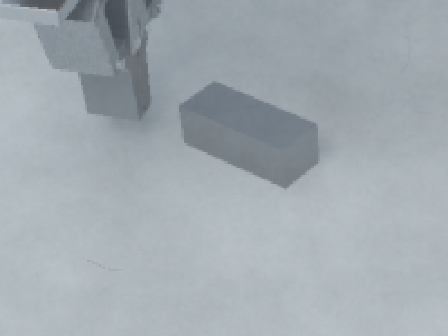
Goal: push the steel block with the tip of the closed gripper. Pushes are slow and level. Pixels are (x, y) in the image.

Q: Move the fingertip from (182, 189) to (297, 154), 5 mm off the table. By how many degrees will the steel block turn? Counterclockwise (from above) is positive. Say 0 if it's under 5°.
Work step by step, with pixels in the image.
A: In the image, it goes mostly right.
The center of mass is at (249, 133). Projected to the push's height, it's at (249, 141).
The push's line passes below the center of mass.
Pushing right, below the center of mass, turns it counterclockwise.
Answer: 38
